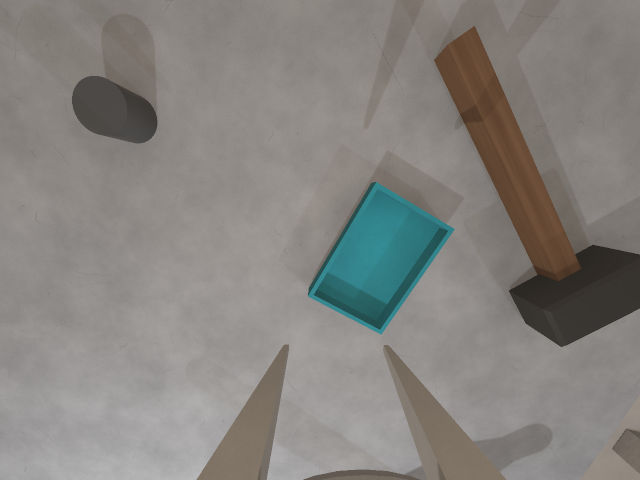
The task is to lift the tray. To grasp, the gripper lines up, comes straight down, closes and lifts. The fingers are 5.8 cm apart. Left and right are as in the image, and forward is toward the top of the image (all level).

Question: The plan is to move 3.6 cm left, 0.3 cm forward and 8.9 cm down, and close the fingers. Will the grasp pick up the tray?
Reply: Yes.

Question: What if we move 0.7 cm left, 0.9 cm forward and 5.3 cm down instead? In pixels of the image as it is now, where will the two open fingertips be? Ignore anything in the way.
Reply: [288, 295] and [358, 295]

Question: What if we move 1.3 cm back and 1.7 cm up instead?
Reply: [285, 388] and [389, 388]

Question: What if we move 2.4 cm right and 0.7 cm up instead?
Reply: [327, 355] and [426, 355]

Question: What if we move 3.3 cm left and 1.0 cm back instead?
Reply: [235, 361] and [328, 361]
